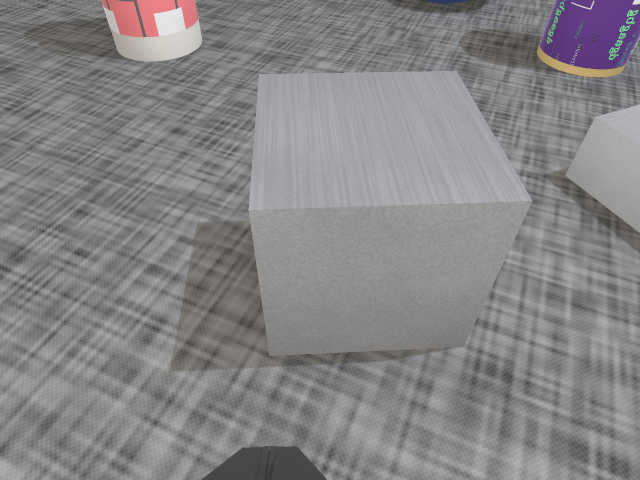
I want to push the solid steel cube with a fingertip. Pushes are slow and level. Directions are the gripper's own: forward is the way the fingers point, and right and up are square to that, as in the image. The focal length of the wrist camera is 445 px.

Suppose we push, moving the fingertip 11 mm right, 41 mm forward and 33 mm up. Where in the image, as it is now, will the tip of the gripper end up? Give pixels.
(312, 283)

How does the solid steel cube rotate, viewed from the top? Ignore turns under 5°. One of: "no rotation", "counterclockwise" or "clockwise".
clockwise
